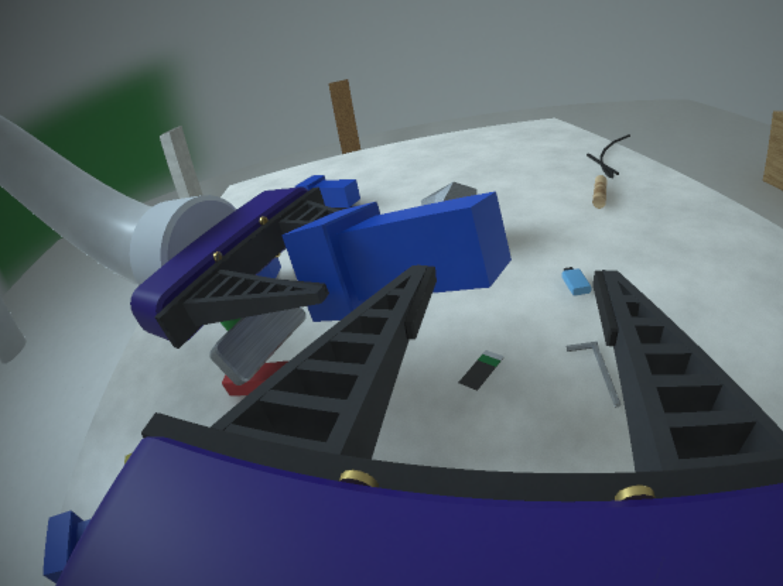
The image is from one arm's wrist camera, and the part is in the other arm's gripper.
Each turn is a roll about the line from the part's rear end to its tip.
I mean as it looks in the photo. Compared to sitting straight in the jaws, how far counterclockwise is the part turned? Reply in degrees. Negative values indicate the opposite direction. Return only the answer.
-12.6
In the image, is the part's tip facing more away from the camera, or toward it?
toward
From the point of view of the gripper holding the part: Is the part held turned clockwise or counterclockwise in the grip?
counterclockwise
